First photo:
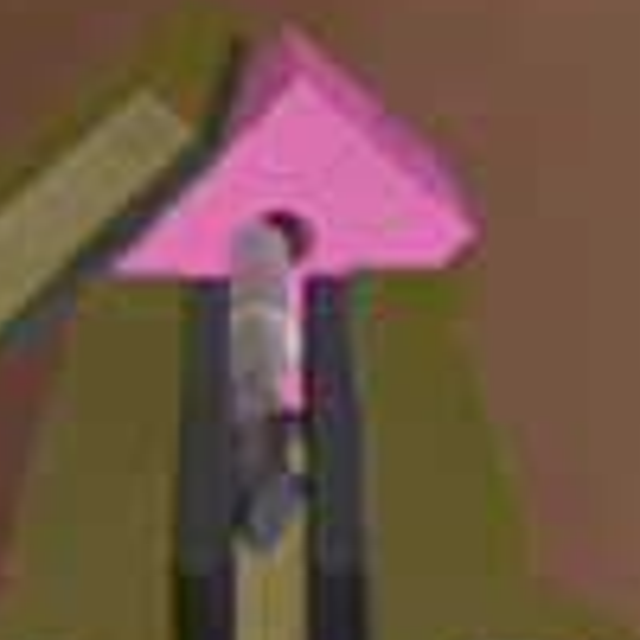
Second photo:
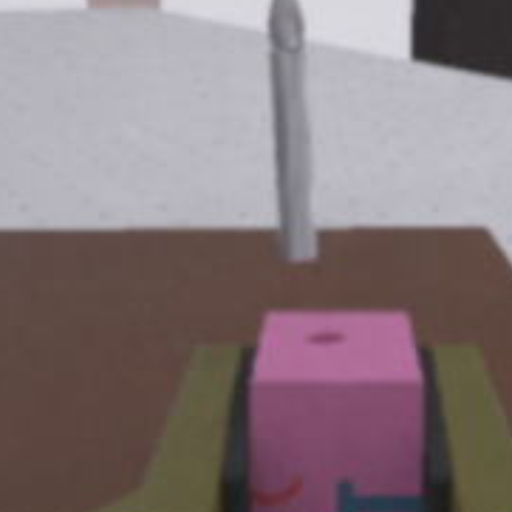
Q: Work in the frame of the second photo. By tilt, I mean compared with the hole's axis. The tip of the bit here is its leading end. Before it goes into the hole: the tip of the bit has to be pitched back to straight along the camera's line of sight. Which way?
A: Away from the lens

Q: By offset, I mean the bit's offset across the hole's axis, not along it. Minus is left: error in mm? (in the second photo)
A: -3.0 mm

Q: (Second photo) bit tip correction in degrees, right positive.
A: -3

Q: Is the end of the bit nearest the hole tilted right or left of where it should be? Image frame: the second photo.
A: right

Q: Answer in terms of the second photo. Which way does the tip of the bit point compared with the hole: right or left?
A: Right
